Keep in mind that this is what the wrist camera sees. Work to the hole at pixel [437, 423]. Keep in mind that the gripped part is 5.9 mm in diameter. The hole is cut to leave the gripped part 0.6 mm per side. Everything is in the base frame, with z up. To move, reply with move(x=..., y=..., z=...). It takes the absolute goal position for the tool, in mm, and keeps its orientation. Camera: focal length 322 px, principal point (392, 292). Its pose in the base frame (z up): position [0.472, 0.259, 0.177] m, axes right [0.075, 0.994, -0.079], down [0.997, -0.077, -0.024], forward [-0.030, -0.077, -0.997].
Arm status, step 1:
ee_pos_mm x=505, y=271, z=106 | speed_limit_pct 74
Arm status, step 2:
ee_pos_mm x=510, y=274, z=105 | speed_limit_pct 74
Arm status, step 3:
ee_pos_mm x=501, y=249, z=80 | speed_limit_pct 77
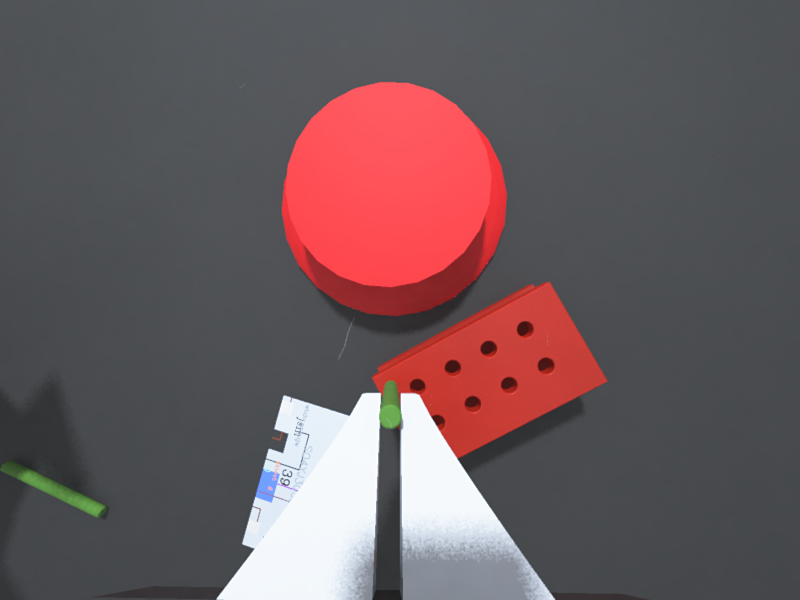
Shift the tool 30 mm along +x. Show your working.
Now at x=501, y=249, z=80
Move by x=30, y=0, z=0
x: 501 + 30 = 531
y: 249 + 0 = 249
z: 80 + 0 = 80
Answer: move(x=531, y=249, z=80)
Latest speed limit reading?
77%
